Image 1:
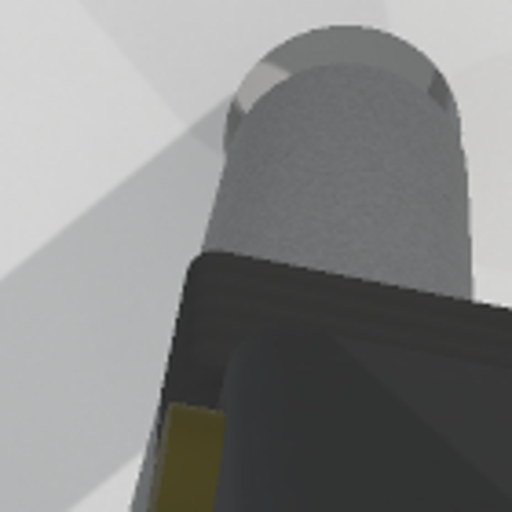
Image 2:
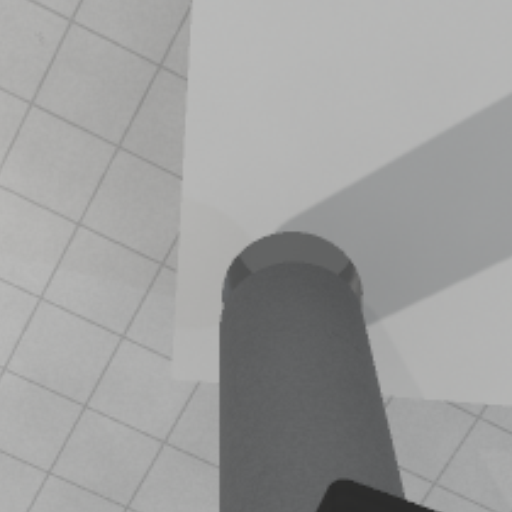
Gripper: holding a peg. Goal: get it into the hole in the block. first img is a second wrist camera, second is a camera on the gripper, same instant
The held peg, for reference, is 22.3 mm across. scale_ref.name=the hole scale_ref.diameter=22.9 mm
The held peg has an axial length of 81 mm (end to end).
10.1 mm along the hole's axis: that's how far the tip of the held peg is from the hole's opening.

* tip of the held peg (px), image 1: (345, 184)
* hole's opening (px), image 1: (342, 144)
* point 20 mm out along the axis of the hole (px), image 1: (352, 230)
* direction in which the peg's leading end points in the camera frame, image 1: [0.08, -0.56, 0.82]
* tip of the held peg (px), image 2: (291, 326)
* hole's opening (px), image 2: (292, 296)
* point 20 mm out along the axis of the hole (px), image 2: (289, 357)
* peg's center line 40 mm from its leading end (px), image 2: (310, 493)
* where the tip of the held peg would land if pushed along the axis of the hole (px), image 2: (293, 297)
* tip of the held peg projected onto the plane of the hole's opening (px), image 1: (340, 143)
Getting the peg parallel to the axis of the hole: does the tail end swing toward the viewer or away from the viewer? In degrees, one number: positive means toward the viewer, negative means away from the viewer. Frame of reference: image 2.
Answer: +2.1
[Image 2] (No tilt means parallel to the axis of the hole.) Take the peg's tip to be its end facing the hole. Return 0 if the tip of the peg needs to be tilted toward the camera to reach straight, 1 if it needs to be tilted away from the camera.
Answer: 1
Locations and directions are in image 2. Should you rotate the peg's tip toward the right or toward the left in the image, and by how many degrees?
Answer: Toward the right, 4.8°
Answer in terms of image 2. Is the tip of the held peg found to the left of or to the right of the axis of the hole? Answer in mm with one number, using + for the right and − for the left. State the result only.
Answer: 0
